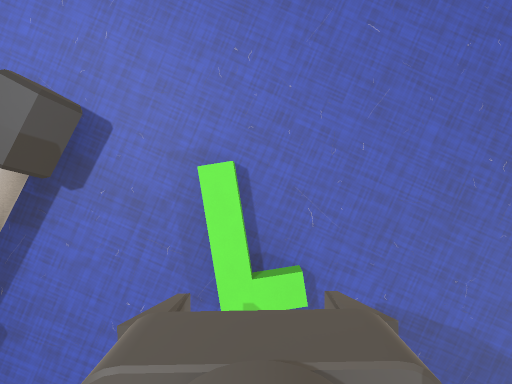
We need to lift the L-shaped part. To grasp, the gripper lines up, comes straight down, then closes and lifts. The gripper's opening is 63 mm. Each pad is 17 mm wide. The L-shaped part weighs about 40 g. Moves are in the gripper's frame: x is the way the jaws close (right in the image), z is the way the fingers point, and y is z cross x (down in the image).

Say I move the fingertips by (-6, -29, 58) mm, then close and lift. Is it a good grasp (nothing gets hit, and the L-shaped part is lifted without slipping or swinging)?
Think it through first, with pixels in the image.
Open fingertips: (197, 231) and (295, 229)
Their height above the table: 7 mm
Way in: clear.
The fingers overlap it by 9 mm from their tips.
Width at the pads: 21 mm
Once gripped, the pads press on it head-on.
Weight: about 40 g
Center of mass: (241, 251), 16 mm horizontally from the middle of where it's gripped
The pads can hold that.
Answer: Yes.
